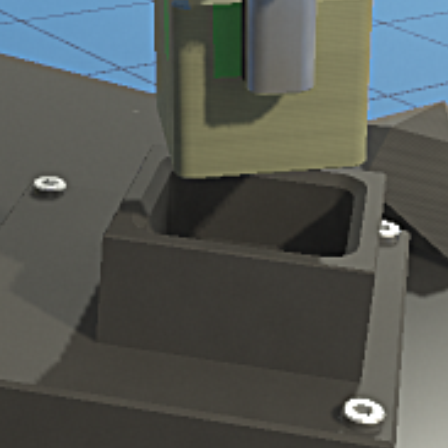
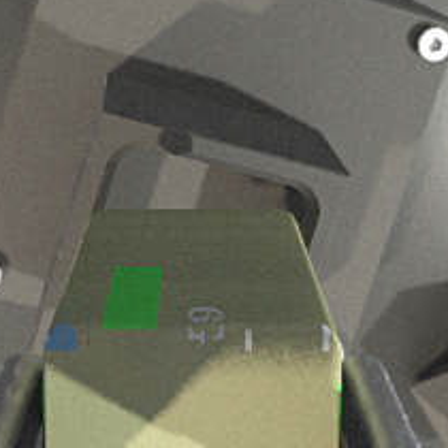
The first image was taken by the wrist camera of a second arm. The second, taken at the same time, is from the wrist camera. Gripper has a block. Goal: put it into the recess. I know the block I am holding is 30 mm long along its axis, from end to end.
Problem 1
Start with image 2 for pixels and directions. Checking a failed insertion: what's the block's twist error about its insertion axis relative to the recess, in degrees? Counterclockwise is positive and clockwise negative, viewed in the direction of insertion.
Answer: 17°
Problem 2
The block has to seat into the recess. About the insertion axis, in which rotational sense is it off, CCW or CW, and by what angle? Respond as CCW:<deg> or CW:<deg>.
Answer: CCW:17
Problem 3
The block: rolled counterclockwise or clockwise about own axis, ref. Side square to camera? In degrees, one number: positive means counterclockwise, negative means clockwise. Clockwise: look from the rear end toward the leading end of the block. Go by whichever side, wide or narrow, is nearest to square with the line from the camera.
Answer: 0
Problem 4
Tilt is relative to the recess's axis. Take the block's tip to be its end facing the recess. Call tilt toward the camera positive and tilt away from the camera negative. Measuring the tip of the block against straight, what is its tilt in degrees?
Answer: -6°
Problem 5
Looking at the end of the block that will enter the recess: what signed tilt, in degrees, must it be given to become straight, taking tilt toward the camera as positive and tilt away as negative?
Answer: 6°
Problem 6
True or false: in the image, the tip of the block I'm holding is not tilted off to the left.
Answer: True
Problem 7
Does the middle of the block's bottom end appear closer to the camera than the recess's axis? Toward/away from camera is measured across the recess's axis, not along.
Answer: Yes
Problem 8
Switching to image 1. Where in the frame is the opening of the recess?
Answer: [253, 201]
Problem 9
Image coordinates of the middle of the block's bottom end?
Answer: [256, 132]
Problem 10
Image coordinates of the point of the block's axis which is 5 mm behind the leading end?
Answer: [256, 105]
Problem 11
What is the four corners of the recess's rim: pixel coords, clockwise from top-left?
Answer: [174, 155], [357, 179], [345, 254], [139, 226]
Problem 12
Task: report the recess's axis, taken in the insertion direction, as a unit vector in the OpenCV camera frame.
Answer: [-0.06, 0.93, 0.37]
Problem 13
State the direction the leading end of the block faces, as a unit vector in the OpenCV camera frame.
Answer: [0.04, 0.89, 0.46]
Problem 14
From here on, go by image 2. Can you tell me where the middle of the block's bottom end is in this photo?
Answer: [192, 311]
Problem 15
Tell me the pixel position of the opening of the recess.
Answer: [191, 264]
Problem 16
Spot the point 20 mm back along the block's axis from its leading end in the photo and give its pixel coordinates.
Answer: [192, 408]
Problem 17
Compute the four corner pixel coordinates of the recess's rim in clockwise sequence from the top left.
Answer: [124, 147], [314, 196], [254, 375], [66, 333]
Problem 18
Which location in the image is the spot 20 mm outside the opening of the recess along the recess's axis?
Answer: [203, 350]
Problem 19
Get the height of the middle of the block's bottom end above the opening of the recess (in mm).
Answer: 13.3 mm
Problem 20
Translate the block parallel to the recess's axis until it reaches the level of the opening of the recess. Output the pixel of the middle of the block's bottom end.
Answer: [185, 259]
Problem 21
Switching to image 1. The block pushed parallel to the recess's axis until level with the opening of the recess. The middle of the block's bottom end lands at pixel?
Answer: [249, 204]
